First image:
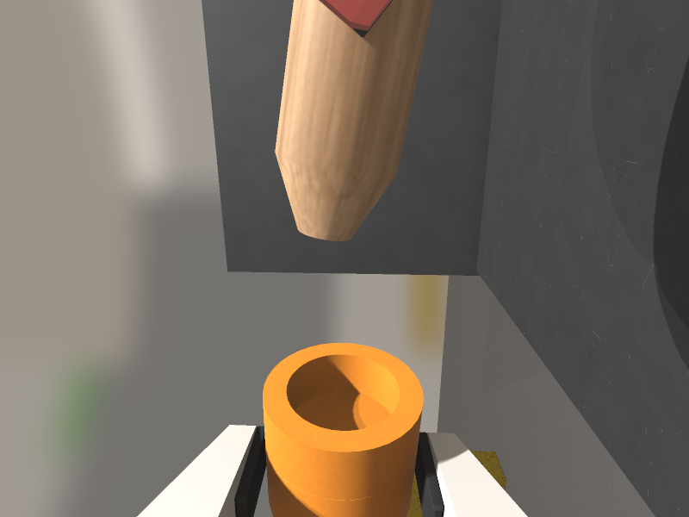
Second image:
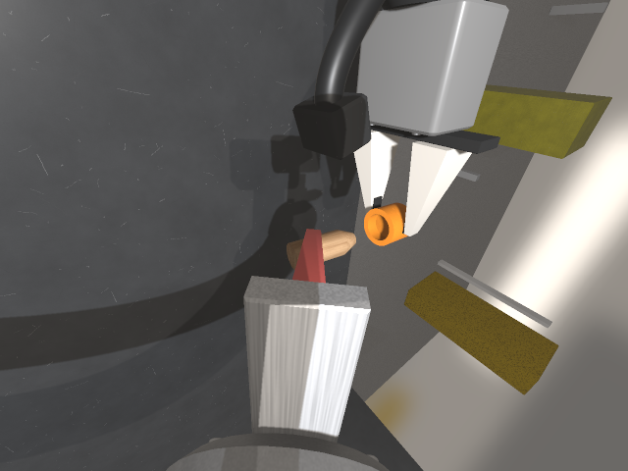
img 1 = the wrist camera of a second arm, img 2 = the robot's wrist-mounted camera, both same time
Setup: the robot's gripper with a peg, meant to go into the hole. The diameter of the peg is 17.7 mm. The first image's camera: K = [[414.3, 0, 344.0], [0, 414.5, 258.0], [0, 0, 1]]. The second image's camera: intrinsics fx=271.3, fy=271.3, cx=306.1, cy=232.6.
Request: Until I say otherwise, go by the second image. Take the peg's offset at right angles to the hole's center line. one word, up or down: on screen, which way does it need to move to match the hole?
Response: up
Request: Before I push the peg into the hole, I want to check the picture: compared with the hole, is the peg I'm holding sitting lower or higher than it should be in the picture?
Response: lower
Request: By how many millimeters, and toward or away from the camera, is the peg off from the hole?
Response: 3 mm toward the camera.
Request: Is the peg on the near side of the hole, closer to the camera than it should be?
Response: Yes
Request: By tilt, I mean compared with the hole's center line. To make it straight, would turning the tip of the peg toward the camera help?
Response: No
